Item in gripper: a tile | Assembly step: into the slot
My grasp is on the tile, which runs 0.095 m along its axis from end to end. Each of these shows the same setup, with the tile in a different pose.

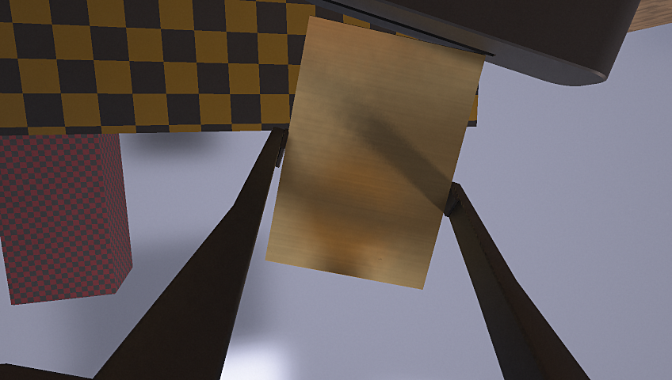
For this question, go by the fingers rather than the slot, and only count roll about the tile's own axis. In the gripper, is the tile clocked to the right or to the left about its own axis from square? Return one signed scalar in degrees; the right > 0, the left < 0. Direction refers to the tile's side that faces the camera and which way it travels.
-6
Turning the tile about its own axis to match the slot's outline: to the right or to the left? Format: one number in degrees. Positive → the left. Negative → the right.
3
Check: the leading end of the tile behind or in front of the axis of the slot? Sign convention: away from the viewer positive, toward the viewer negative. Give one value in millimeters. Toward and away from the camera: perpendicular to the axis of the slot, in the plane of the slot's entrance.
2

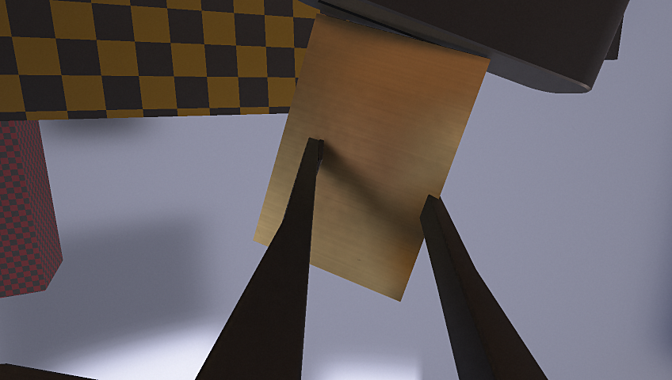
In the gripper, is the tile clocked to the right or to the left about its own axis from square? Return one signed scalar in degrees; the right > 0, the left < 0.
-23
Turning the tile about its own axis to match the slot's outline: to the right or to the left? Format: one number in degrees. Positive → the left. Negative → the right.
-23
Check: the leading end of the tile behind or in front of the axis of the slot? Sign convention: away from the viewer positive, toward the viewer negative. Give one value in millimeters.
2

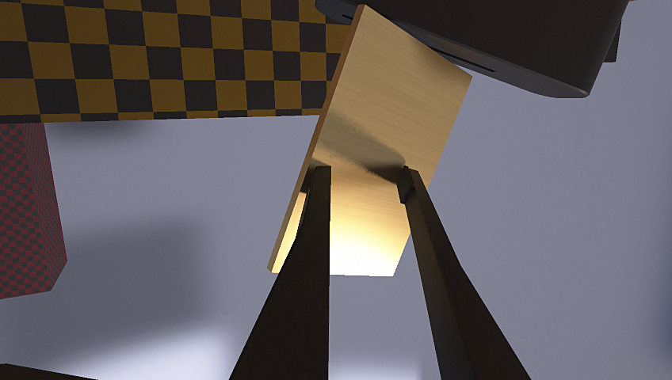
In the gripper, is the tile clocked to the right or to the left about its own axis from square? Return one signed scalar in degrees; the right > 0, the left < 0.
31
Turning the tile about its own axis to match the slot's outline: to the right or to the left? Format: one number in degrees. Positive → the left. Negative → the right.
31
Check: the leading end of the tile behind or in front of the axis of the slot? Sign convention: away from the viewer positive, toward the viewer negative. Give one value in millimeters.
-10

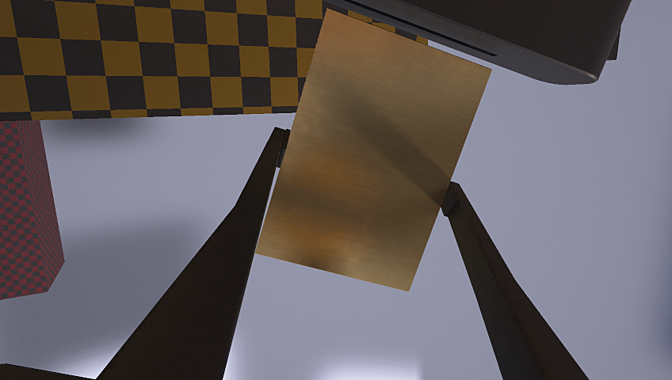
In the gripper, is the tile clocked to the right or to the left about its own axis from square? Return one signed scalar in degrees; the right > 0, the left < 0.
0
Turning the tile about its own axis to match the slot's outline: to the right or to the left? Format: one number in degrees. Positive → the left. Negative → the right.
0
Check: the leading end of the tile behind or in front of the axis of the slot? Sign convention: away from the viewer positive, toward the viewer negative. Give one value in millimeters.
0

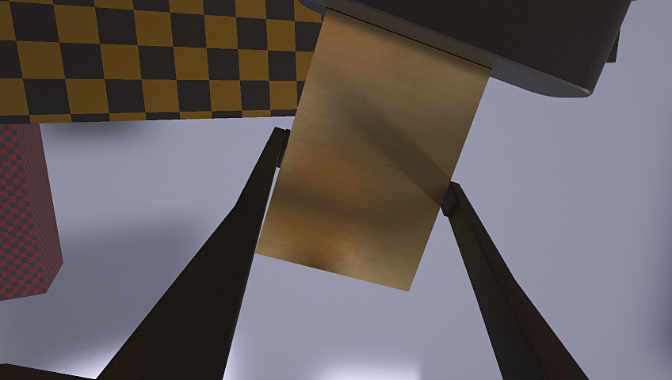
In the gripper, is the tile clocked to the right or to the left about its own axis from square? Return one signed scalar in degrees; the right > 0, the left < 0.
0
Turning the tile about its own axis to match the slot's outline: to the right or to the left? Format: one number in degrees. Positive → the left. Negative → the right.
0
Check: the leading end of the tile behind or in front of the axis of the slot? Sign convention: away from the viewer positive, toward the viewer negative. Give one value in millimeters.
0

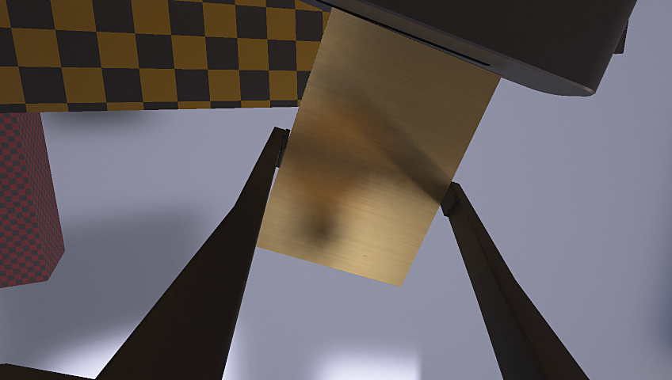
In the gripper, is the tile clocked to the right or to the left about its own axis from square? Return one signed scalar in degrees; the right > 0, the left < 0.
0
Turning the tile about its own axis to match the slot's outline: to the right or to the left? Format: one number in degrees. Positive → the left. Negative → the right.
0
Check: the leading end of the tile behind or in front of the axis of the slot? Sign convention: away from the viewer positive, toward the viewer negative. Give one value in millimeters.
1

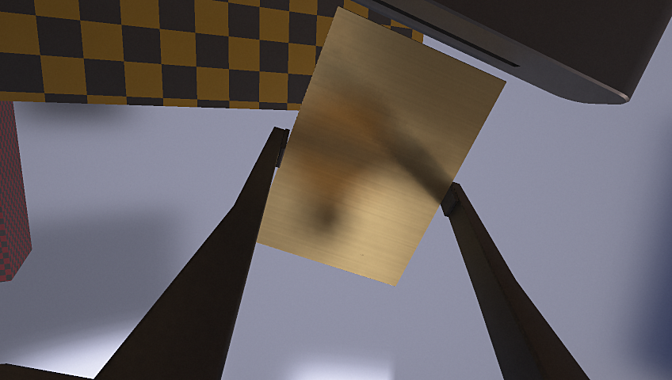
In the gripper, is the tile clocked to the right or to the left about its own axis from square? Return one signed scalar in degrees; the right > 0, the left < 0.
-1
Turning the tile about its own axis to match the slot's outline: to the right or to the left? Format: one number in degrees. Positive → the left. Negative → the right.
-2
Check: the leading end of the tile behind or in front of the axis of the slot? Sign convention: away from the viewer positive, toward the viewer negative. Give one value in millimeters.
10
